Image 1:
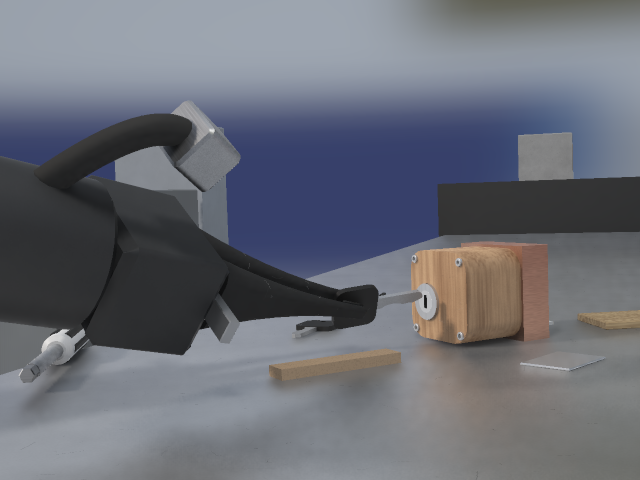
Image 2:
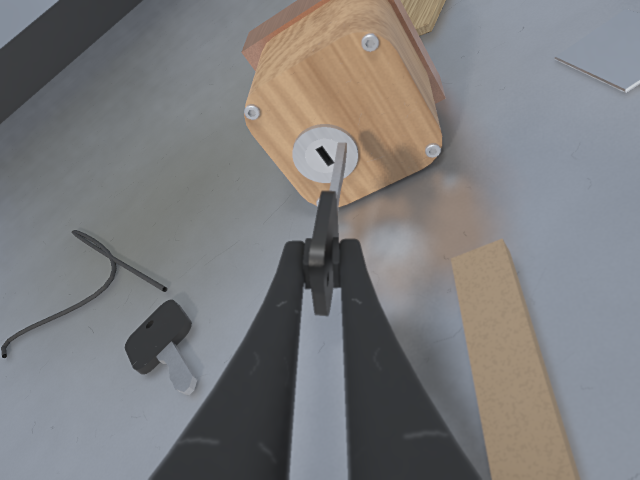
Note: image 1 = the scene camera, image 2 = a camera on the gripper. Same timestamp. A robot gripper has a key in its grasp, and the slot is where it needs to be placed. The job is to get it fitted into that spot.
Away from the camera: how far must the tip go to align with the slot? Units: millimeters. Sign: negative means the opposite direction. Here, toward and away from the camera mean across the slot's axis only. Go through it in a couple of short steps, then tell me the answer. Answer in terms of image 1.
Image 1: tip at (421, 294), slot at (425, 301)
Image 2: tip at (343, 145), slot at (325, 156)
Let g be the gap along the axis, d the offset away from image 1's camera, and s the offset downward in image 1
s ≈ -4.3 mm
In image 1 it looks 1.9 mm out along the axis: 0.81 g + 0.58 d = 1.9
In image 2 it looks 5.4 mm across the axis (right is positive): -0.71 d + 0.7 s = 5.4
Solving: g = 10.8 mm, d = -11.8 mm
=> 11.8
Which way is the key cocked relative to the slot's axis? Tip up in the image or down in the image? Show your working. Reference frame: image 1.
Tip at (421, 294)
30 mm back along its center line: (375, 303)
If it were straight, that would be at (379, 299)
The difference has a component of 3.2 px down in the image
At about 1.73 px/mm, that's 3.2 / 1.73 = 1.8 mm
Its tail end leans asin(1.8 / 30) = 3° that way, so its tip points up in the image
=> up
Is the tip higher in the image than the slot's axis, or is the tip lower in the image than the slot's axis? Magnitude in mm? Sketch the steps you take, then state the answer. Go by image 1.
Tip at (421, 294), slot at (425, 301)
Gap along the axis ≈ 10.8 mm
Pushed straight in, it lands at (436, 293)
Its miss has a component of 7.0 px up in the image
Scale that way ≈ 1.65 px/mm
Offset = 7.0 / 1.65 = 4.2 mm
=> higher, 4.2 mm
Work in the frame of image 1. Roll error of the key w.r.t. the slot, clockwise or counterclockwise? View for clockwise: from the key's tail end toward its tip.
clockwise
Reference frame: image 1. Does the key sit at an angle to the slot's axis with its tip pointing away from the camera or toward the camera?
toward
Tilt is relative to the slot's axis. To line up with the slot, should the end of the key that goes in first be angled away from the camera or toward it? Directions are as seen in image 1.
away
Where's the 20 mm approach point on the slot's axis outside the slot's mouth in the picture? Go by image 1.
(398, 304)
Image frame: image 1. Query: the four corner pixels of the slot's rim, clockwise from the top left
(423, 294), (426, 295), (427, 308), (424, 308)
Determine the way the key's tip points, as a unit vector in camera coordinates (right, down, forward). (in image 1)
[0.93, -0.14, 0.34]
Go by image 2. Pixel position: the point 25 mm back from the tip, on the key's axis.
(333, 203)
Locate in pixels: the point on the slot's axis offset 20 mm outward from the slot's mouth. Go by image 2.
(322, 191)
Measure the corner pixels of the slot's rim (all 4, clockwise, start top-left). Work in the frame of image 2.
(315, 149), (322, 145), (335, 162), (327, 166)
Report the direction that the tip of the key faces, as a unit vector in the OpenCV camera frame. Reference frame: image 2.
[0.13, -0.77, 0.63]
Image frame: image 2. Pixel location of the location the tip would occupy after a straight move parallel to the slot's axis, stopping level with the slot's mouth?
(343, 127)
